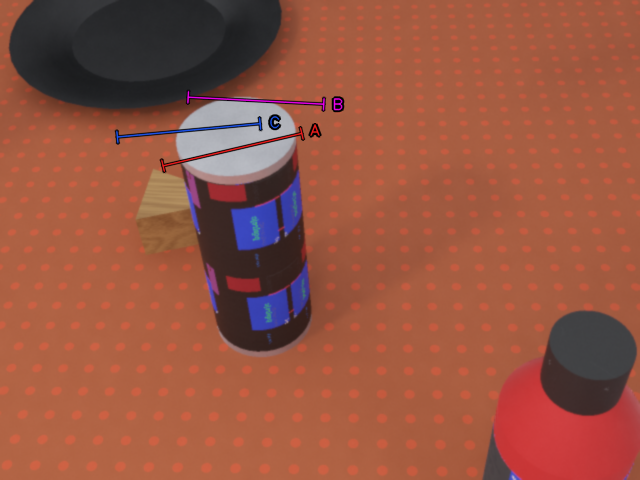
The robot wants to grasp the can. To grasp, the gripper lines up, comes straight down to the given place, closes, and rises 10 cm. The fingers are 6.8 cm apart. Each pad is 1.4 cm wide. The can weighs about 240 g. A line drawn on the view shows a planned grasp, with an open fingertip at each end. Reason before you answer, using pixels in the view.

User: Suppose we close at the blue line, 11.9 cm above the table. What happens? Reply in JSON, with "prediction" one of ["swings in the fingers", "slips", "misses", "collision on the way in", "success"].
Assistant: Open fingertips: (117, 137) and (260, 123)
Way in: a finger hits the can at (265, 105).
Answer: {"prediction": "collision on the way in"}
